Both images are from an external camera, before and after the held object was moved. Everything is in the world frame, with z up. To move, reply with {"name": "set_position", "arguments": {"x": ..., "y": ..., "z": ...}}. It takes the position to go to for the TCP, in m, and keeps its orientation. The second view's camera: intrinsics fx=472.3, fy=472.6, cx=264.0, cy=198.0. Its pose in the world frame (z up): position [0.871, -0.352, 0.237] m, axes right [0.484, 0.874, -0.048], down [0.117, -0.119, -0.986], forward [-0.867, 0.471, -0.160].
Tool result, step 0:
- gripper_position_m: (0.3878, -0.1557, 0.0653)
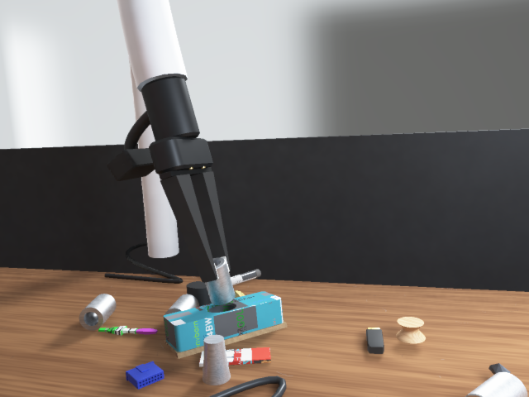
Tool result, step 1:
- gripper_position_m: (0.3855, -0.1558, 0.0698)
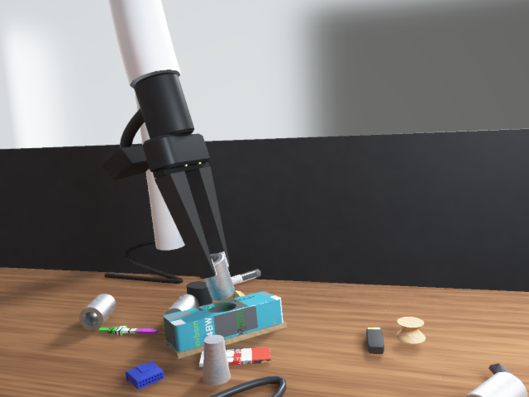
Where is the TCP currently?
(0.3855, -0.1558, 0.0698)
